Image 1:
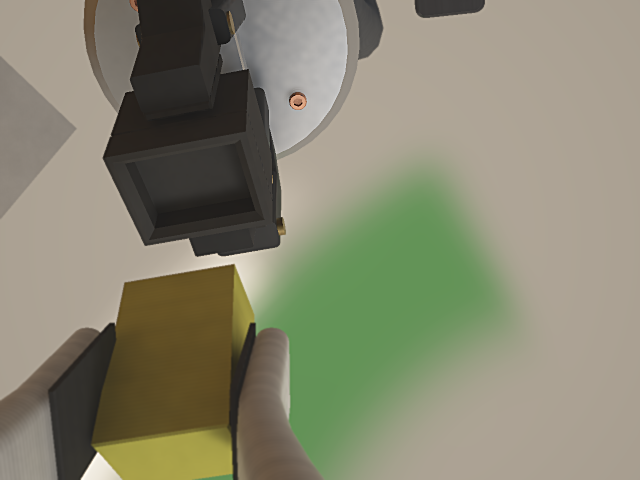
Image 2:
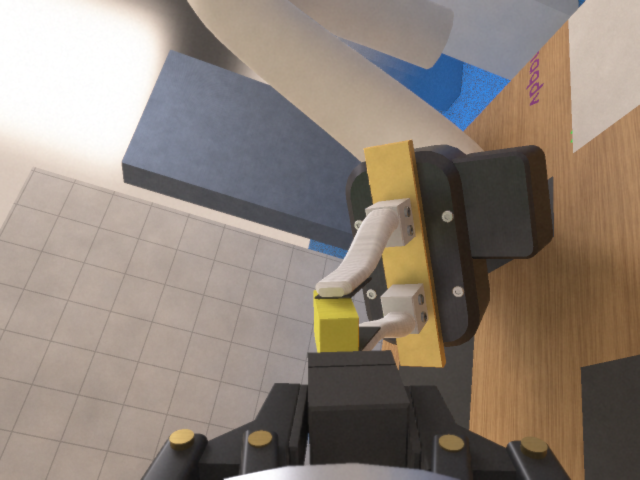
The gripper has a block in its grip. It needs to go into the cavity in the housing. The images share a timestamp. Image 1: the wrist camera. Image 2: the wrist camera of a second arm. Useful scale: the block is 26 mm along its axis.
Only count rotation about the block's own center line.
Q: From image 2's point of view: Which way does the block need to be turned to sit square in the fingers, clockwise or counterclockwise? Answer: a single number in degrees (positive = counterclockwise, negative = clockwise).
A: 10
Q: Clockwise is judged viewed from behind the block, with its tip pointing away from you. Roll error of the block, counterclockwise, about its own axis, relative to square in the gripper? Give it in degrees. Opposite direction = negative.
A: 10
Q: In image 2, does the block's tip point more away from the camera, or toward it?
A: toward
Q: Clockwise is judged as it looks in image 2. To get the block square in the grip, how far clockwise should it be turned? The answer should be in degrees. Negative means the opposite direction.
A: -10
